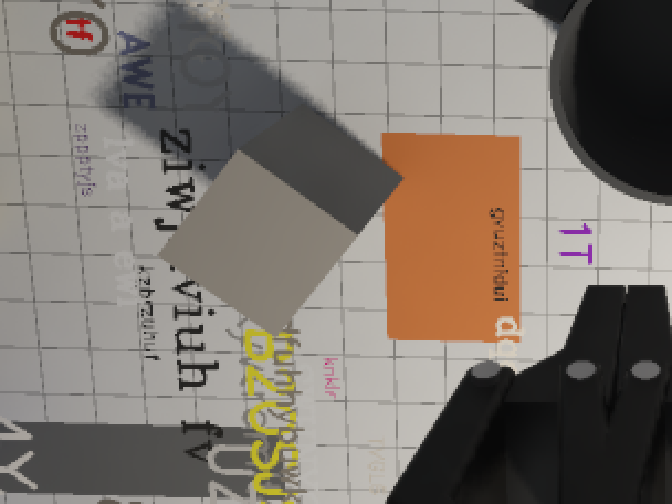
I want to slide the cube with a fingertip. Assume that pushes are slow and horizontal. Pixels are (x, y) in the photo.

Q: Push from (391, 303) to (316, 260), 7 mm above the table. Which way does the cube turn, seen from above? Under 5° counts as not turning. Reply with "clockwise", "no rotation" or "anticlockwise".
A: clockwise
